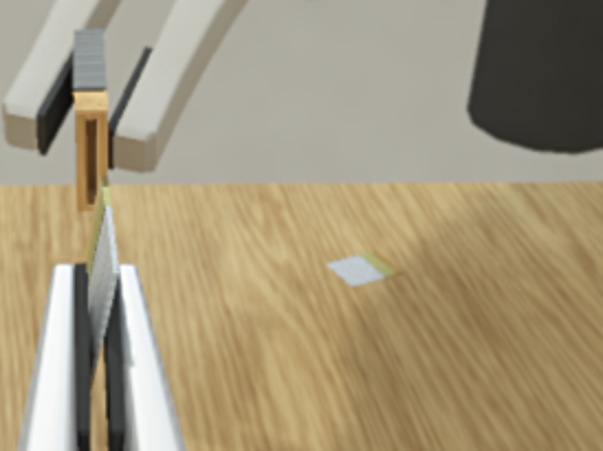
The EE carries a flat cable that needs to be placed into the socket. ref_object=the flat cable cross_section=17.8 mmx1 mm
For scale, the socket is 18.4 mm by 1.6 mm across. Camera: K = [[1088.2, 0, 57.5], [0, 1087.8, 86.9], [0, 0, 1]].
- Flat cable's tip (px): [92, 231]

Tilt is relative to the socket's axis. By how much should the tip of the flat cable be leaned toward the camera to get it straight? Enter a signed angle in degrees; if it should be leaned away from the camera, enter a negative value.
18°

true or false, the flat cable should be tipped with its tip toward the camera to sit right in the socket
true

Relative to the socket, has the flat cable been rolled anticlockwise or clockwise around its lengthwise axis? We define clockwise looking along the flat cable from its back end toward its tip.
Clockwise

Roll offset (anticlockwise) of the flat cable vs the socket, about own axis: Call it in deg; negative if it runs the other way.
-12

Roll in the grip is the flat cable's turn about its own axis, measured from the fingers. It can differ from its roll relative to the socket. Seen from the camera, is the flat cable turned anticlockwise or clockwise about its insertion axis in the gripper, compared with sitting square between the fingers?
Clockwise
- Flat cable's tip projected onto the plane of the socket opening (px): [88, 127]

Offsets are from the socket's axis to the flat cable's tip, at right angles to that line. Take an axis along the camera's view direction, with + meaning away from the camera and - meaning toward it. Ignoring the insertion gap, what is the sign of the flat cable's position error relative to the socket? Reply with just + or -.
-

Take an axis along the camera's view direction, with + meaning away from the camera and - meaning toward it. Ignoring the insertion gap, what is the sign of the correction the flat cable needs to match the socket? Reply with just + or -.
+
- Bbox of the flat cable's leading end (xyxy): [77, 174, 107, 286]
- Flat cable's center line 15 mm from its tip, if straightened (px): [94, 313]
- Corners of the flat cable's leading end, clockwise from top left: [101, 174], [107, 175], [83, 286], [77, 285]
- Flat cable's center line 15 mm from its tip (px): [96, 285]
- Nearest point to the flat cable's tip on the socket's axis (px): [95, 269]
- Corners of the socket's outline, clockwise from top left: [86, 120], [96, 120], [97, 205], [87, 205]
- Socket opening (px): [91, 164]
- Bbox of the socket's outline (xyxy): [86, 120, 97, 205]
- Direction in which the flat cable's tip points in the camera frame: [-0.01, -0.34, 0.94]
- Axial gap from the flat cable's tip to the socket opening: 23.1 mm
